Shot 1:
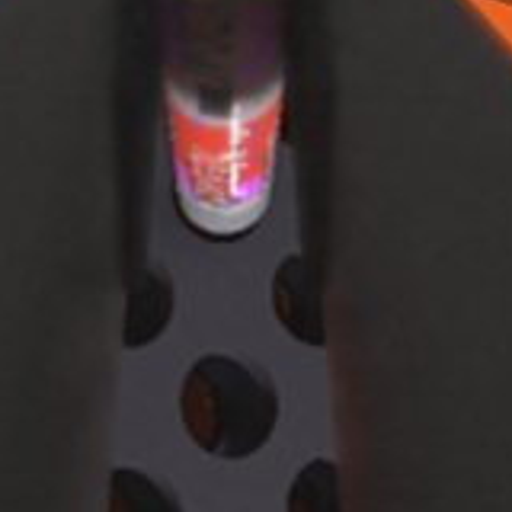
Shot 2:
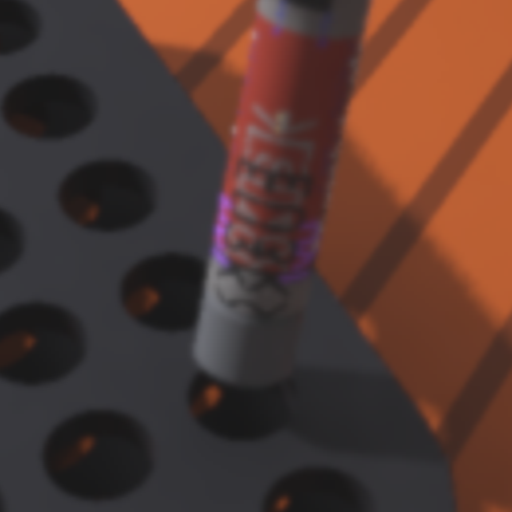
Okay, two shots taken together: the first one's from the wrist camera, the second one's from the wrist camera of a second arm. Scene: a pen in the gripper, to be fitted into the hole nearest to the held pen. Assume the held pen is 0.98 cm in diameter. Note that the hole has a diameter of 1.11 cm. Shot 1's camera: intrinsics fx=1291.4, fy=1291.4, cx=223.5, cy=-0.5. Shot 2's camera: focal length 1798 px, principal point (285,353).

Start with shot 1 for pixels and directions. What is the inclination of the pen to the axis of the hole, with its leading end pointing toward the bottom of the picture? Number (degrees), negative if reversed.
1
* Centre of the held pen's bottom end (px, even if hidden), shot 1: (224,189)
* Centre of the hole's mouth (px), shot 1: (218,194)
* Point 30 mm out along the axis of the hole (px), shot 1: (335,117)
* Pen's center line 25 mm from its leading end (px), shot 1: (224,115)
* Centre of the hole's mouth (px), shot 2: (242,397)
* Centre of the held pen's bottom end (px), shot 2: (242,366)
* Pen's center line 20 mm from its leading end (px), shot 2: (278,185)
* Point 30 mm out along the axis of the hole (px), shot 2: (252,184)
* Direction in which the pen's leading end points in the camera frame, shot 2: [-0.18, 0.84, 0.50]
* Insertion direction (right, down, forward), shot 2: [-0.05, 0.64, 0.77]
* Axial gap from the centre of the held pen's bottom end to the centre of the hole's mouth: 3.7 mm
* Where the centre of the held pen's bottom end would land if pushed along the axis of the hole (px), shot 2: (240,390)
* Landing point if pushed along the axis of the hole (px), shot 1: (211,197)
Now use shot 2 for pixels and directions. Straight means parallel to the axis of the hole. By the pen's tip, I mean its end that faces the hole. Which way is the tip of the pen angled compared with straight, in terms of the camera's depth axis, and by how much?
Toward the camera, 20°
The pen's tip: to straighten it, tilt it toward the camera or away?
Away, by 20°.
